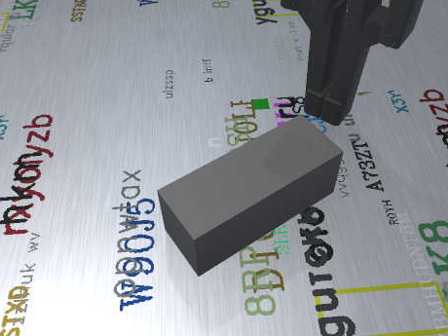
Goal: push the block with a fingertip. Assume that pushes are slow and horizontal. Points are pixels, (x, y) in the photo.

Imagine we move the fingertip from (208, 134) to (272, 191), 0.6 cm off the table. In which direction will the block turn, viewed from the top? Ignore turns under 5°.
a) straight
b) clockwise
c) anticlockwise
b
